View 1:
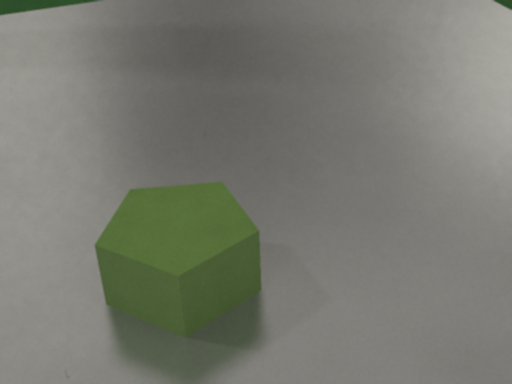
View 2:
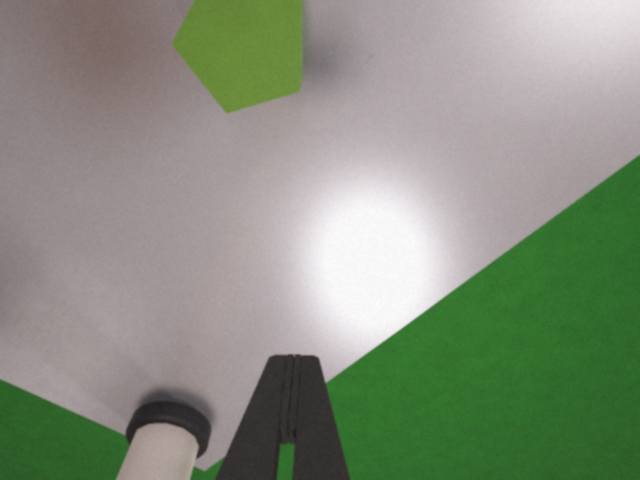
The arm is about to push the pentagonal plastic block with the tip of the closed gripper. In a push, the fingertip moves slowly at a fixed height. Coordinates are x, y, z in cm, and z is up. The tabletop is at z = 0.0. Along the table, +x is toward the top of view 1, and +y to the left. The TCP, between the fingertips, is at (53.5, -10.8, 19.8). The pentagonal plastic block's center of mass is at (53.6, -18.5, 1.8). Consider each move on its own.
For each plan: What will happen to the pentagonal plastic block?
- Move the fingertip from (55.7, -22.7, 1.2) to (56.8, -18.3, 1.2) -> It slides, and turns counterclockwise by about 40° (seen from above).
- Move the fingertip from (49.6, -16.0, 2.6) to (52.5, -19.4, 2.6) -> It slides, and turns counterclockwise by about 25° (seen from above).
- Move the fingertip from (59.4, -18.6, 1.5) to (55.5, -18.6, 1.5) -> It slides along with almost no turn.
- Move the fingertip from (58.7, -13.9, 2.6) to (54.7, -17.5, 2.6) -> It slides along with almost no turn.
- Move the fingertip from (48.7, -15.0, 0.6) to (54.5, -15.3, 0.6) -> It slides, and turns clockwise by about 40° (seen from above).
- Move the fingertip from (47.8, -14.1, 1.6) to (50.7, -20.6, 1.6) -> It slides, and turns counterclockwise by about 35° (seen from above).
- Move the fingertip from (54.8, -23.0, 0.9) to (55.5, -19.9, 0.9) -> It slides, and turns counterclockwise by about 15° (seen from above).
